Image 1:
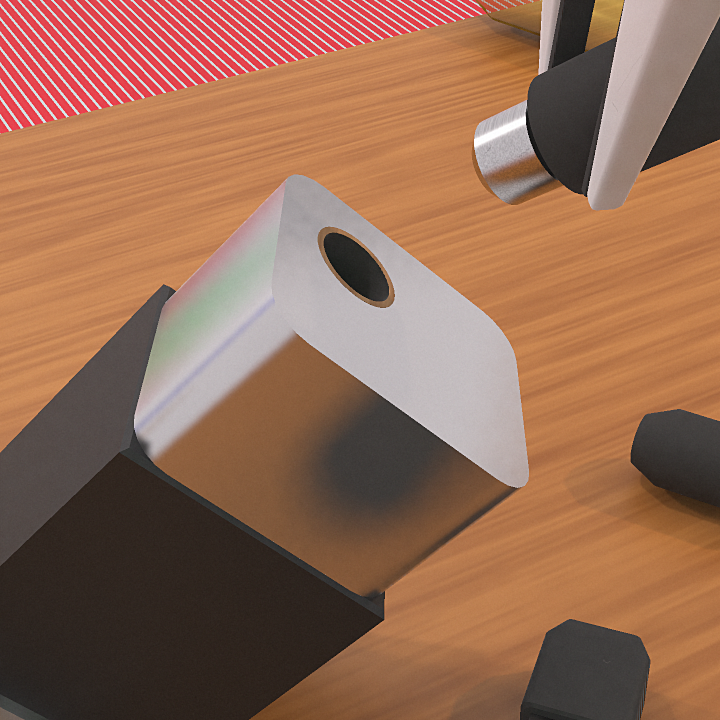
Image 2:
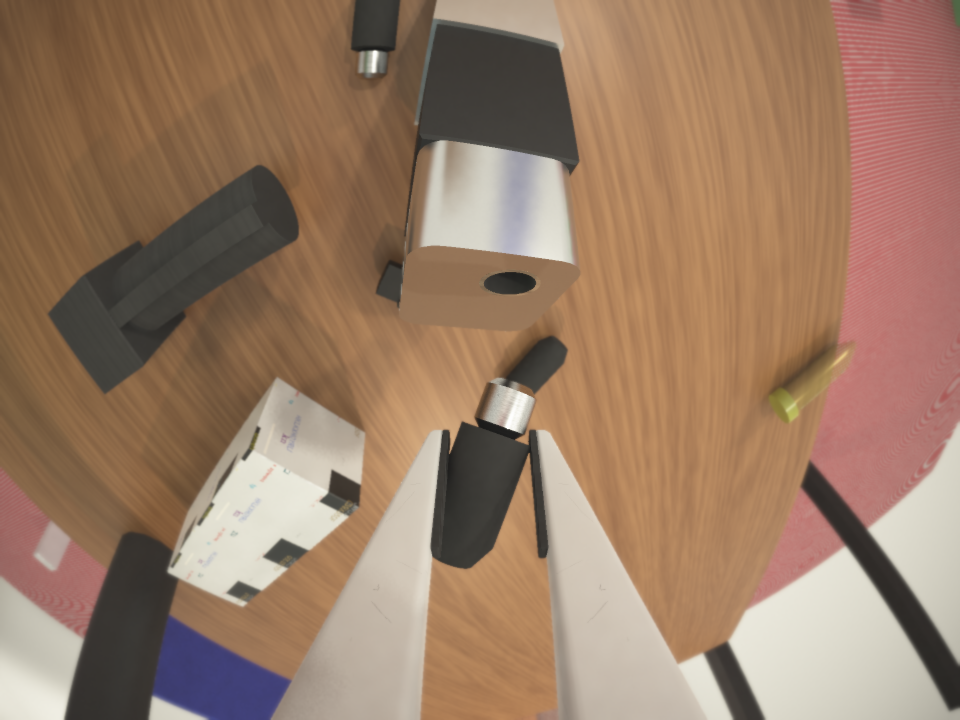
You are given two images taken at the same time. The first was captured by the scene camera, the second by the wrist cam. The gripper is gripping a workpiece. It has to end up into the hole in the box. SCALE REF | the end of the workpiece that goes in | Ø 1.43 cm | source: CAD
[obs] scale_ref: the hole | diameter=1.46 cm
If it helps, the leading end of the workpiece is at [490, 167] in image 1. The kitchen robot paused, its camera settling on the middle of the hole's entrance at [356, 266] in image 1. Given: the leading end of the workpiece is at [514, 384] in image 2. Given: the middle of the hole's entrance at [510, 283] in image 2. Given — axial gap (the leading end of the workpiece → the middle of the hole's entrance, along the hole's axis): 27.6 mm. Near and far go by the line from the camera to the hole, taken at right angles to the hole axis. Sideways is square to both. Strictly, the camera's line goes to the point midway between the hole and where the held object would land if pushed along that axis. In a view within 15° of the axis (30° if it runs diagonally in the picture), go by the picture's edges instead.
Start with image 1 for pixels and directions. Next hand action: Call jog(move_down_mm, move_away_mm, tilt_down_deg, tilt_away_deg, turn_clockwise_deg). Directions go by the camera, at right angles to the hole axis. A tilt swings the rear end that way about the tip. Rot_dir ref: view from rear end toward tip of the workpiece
jog(-3.0, -3.4, -16, 13, 0)
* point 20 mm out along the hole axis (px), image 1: [439, 189]
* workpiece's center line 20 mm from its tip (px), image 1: [598, 119]
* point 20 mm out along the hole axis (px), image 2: [511, 352]
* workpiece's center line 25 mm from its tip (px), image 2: [482, 472]
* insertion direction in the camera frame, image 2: [0.00, -0.96, 0.27]
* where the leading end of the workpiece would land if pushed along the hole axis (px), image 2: [512, 290]
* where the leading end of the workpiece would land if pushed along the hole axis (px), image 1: [374, 274]
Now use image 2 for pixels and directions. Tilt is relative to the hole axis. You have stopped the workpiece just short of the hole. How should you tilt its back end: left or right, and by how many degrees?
Right, 20.2°
